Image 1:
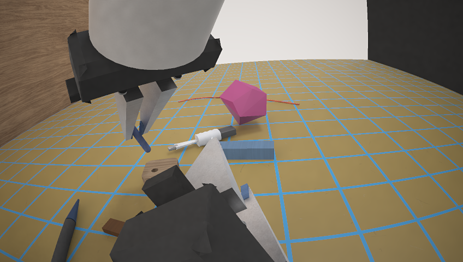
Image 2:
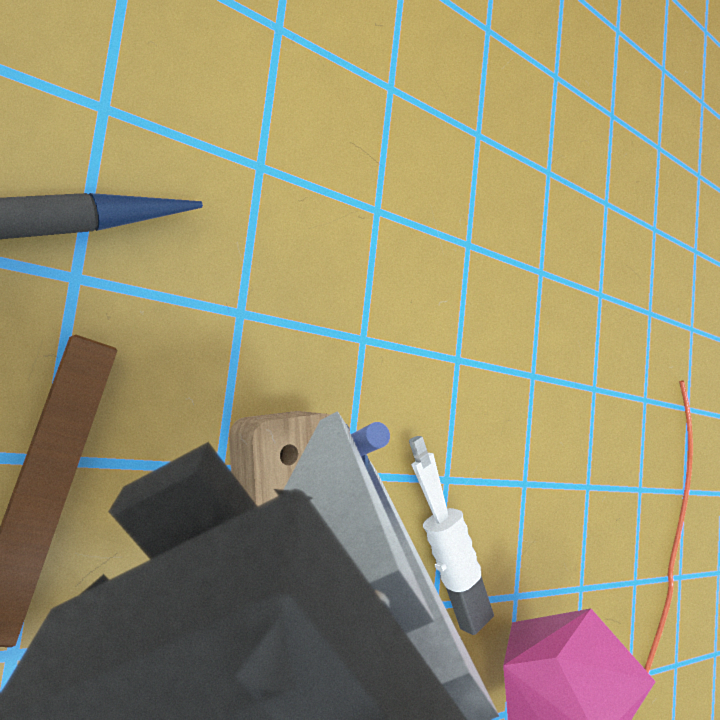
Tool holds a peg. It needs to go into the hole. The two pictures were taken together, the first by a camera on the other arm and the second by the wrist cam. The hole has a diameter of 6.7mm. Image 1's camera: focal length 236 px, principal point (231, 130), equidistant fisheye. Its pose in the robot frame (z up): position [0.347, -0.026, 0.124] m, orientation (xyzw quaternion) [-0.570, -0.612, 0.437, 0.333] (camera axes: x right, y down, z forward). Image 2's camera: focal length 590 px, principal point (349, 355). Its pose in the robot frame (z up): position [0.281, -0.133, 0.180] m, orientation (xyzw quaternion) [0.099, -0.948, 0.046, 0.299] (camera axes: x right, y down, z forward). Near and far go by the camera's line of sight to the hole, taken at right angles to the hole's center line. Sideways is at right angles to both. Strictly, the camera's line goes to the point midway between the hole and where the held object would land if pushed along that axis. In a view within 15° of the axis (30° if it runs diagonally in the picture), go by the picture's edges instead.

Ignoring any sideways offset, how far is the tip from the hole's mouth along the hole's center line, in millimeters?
19.2 mm
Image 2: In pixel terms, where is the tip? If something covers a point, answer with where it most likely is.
(322, 461)
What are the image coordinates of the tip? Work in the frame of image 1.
(149, 151)
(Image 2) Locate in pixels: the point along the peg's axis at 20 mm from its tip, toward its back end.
(348, 448)
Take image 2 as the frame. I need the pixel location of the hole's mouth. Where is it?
(289, 454)
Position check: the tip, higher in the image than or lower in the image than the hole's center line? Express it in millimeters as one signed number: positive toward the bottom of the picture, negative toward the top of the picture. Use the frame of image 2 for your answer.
-0.3
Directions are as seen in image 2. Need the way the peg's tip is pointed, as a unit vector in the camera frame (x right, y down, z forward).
[-0.38, 0.31, 0.87]
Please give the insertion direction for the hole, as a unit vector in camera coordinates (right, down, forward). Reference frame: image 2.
[-0.58, 0.03, 0.82]
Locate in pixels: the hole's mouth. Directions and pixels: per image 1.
(154, 170)
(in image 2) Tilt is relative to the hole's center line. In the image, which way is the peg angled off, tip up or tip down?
Tip down
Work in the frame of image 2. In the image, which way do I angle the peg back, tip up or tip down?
Tip up
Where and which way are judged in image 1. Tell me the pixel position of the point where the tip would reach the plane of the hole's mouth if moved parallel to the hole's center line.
(154, 170)
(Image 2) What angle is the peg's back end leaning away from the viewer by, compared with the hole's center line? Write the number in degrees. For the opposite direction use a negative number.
-16
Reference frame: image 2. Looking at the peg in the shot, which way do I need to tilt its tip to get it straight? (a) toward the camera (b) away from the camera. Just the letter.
a
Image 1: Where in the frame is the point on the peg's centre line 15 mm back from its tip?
(140, 138)
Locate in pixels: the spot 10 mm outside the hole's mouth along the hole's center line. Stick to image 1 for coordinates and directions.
(152, 160)
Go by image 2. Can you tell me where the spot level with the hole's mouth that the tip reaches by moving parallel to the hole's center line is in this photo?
(289, 453)
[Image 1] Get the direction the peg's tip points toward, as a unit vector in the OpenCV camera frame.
[0.35, 0.75, 0.56]
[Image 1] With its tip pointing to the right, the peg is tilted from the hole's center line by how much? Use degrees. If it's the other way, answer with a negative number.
20
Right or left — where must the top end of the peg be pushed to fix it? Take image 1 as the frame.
It must be pushed to the right.
